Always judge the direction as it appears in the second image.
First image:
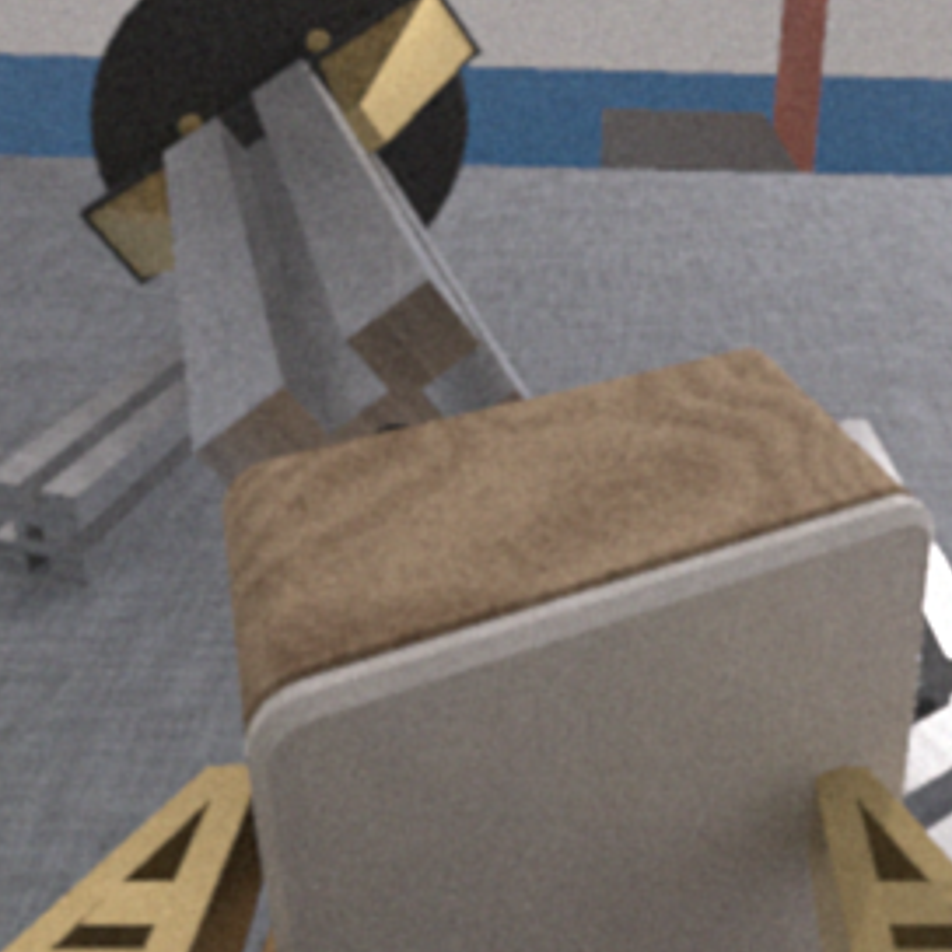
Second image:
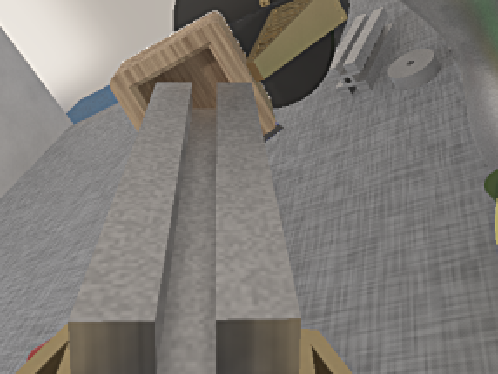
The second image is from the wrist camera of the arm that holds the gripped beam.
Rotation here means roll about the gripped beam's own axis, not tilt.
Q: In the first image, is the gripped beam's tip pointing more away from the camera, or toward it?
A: Toward
